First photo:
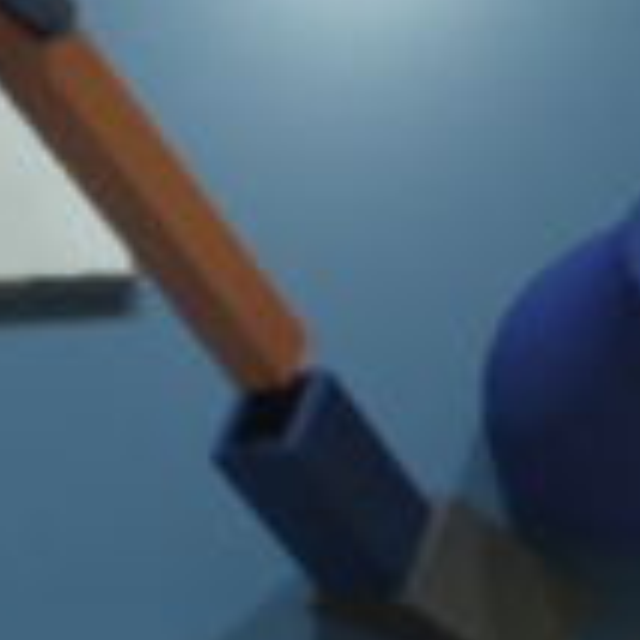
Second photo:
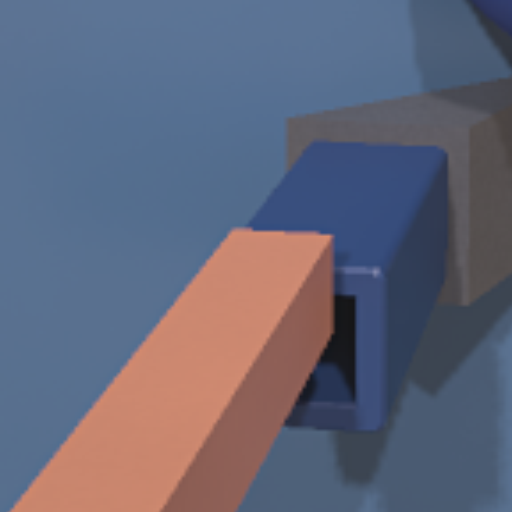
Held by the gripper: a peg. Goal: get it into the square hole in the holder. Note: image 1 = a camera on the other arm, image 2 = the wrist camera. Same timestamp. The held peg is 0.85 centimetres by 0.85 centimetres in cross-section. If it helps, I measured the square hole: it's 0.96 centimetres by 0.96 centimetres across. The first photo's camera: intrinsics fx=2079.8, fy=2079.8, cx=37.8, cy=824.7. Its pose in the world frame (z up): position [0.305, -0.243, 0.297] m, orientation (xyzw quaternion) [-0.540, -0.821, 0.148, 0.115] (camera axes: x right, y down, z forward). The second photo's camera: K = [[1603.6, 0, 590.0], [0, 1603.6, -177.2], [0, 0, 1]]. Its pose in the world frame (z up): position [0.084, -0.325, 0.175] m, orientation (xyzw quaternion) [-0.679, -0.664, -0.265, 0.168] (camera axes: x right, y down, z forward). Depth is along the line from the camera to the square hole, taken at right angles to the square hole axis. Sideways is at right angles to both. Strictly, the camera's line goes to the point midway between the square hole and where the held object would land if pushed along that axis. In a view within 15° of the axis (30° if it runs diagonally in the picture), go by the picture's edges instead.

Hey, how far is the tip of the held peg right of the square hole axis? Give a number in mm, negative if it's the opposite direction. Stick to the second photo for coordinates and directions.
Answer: -4.1
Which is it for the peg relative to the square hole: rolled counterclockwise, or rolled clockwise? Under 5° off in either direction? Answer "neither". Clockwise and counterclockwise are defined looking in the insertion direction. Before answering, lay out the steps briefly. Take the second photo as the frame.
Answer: Across its tip, its midline runs from (241,275) to (328,280)
Matched to the square hole, that would run from (241,275) to (328,280)
So it's rolled about 0°
So: neither
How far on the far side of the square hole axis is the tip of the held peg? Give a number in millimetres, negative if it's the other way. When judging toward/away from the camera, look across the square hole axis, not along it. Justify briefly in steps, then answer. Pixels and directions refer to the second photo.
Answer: The second photo: tip at (284,277), square hole at (298,348)
The first photo: tip at (275,367), square hole at (267,412)
Let g be the gap along the axis, d the offset away from the second photo's camera, and s the offset to the right in the second photo
s ≈ -4.1 mm
In the second photo it looks -4.3 mm out along the axis: 0.5 g + 0.87 d + 0.02 s = -4.3
In the first photo it looks 4.0 mm out along the axis: 0.82 g - 0.12 d - 0.56 s = 4.0
Solving: g = 1.3 mm, d = -5.6 mm
So: -5.6
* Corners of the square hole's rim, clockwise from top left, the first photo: (251,387), (308,380), (283,437), (226,443)
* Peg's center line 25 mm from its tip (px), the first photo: (177,238)
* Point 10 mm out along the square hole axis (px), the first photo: (228,363)
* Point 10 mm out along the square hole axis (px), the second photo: (265,407)
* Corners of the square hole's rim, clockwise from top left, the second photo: (242,291), (354,298), (354,405), (243,398)
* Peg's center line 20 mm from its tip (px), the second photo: (208,394)
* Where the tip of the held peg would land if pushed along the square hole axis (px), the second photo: (289,271)
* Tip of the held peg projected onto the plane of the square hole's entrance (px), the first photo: (280,373)
